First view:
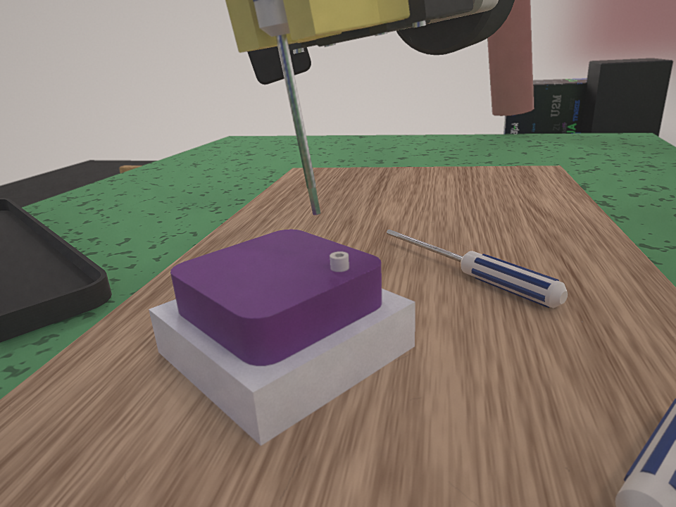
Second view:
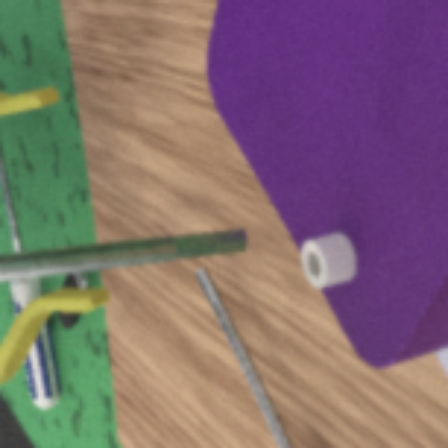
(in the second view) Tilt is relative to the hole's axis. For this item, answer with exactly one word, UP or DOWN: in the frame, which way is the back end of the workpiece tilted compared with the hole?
UP
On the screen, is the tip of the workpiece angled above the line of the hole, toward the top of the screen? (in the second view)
No
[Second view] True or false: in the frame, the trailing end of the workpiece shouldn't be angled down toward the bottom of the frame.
False
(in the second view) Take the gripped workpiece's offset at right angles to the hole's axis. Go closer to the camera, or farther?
Farther.
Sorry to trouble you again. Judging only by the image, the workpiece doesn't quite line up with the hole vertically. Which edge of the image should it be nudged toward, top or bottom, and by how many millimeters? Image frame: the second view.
Bottom, 6 mm
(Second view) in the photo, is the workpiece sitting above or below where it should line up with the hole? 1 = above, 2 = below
1
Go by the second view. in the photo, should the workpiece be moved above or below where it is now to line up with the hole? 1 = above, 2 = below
2
